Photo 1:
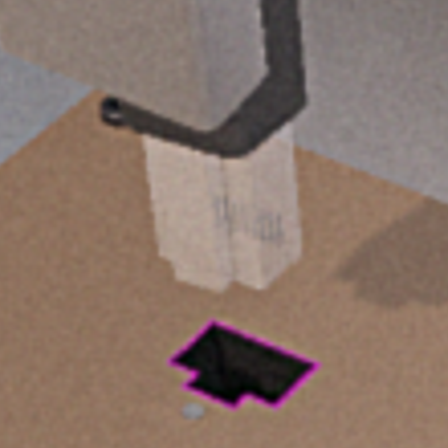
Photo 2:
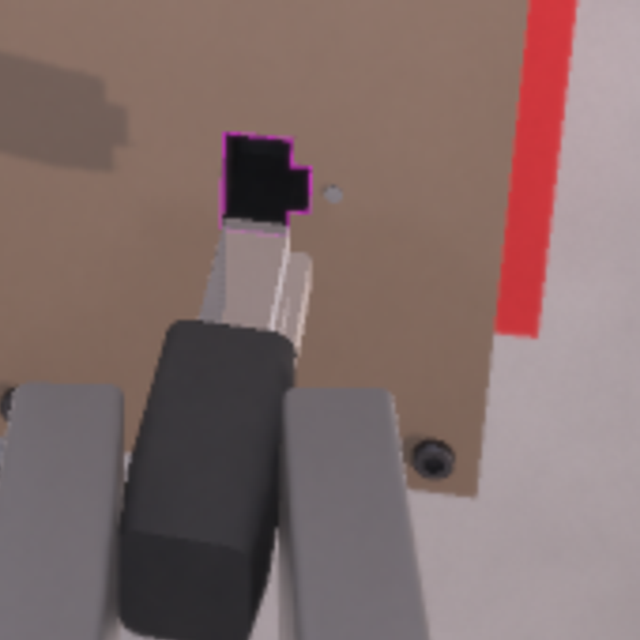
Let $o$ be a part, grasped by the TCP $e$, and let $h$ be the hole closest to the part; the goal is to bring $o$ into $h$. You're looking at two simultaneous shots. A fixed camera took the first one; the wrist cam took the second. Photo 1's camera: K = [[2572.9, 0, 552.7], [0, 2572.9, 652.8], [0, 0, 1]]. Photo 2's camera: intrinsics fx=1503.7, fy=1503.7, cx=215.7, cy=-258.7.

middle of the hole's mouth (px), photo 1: (243, 363)
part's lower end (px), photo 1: (231, 257)
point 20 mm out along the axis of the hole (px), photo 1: (233, 197)
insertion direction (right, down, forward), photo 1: [-0.04, 0.69, 0.73]
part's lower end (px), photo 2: (257, 264)
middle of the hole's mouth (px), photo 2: (256, 184)
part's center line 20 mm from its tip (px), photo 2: (222, 420)
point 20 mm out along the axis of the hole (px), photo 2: (233, 303)
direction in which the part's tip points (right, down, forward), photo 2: [0.18, -0.39, 0.90]
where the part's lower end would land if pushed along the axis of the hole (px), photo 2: (271, 182)
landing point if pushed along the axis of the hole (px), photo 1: (238, 375)
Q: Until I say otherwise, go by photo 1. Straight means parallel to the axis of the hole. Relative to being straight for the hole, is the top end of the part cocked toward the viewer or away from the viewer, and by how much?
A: Away from the viewer, 5°
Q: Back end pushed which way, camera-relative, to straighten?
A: Toward the camera.
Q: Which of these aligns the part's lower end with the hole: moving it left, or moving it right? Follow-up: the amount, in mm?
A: 0.6 mm right
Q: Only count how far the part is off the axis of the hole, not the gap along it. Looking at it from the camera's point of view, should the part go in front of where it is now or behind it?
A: behind
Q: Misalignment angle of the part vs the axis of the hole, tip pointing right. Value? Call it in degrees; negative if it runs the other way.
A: 2
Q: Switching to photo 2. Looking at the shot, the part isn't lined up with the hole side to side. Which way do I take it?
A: Left
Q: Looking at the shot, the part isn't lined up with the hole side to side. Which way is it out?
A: Right
